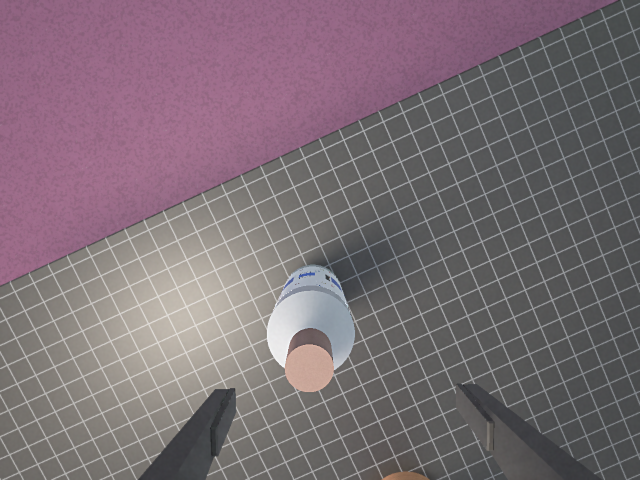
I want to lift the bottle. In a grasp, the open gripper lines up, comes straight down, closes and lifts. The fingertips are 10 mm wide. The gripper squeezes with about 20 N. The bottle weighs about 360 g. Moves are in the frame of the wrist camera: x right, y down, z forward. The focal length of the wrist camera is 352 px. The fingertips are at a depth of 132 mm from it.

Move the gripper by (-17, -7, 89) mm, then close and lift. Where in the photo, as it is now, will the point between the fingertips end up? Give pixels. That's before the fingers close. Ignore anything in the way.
(309, 323)

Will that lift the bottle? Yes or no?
No
